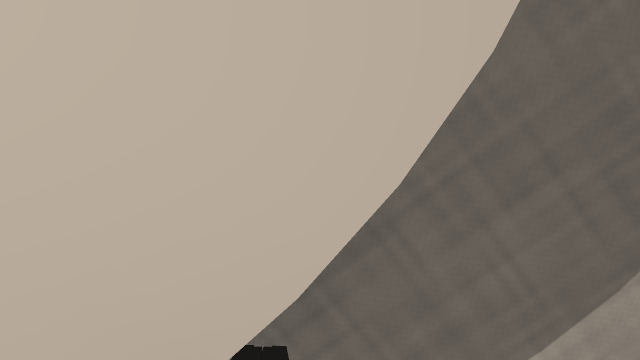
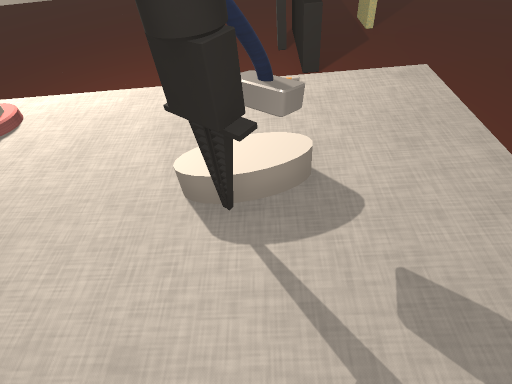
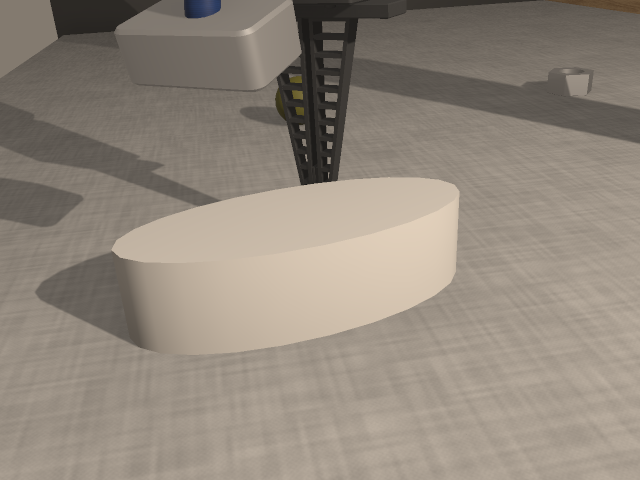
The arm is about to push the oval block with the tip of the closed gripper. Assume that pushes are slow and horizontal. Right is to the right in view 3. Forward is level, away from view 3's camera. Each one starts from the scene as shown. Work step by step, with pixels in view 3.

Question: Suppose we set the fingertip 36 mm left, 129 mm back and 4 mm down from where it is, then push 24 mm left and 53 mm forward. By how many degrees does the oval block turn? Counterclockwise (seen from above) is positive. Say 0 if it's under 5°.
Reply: Center of mass: (300, 257)
Path: (220, 389) to (183, 312)
Looking along the push, its line passes 55 mm left of the center of mass.
Pushing on the left turns it clockwise.
Answer: -18

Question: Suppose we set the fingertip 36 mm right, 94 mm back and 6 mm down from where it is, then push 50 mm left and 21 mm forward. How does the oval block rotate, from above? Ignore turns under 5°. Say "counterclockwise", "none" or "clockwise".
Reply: Center of mass: (300, 257)
Path: (410, 331) to (289, 308)
Looking along the push, its line passes 19 mm left of the center of mass.
Pushing on the left turns it clockwise.
Answer: clockwise

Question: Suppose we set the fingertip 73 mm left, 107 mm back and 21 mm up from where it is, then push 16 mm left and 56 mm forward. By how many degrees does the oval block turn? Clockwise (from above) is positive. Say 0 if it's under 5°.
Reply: Center of mass: (300, 257)
Path: (123, 300) to (123, 238)
Looking along the push, its line passes 76 mm left of the center of mass.
Pushing on the left turns it clockwise.
Answer: 22
